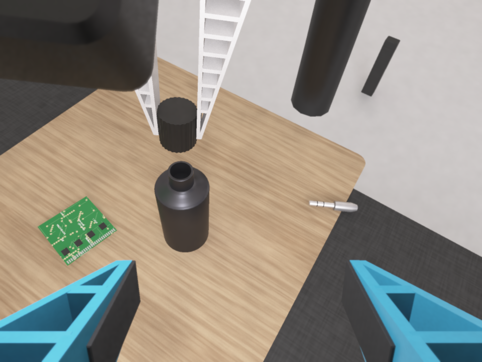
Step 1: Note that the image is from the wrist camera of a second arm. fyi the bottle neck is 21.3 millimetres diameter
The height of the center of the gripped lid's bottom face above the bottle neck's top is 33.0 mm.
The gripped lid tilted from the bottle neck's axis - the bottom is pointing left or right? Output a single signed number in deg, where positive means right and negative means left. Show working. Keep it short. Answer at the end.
Bottom at (178, 138)
20 mm back along its center line: (177, 119)
If it were straight, that would be at (176, 119)
The difference has a component of 1.2 px right
At about 1.44 px/mm, that's 1.2 / 1.44 = 0.8 mm
Its upper end leans asin(0.8 / 20) = 2° that way, so its bottom points left
Answer: -2
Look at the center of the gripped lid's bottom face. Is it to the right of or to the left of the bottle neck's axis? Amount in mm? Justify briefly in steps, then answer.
Bottom at (178, 138), bottle neck at (180, 170)
Gap along the axis ≈ 33.0 mm
Pushed straight on, it lands at (180, 166)
Its miss has a component of 0.7 px right
Scale that way ≈ 1.23 px/mm
Offset = 0.7 / 1.23 = 0.6 mm
Answer: Right, 0.6 mm
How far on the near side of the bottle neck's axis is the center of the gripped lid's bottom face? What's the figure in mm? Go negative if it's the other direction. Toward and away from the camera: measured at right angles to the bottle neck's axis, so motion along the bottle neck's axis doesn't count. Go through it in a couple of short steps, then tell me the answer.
Bottom at (178, 138), bottle neck at (180, 170)
Gap along the axis ≈ 33.0 mm
Pushed straight on, it lands at (180, 166)
Its miss has a component of 4.4 px to the far side
Scale that way ≈ 0.95 px/mm
Offset = 4.4 / 0.95 = 4.6 mm
Answer: -4.6
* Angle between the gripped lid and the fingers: 0°
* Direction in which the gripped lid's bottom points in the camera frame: [-0.13, 0.58, 0.80]
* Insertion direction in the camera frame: [-0.09, 0.59, 0.81]
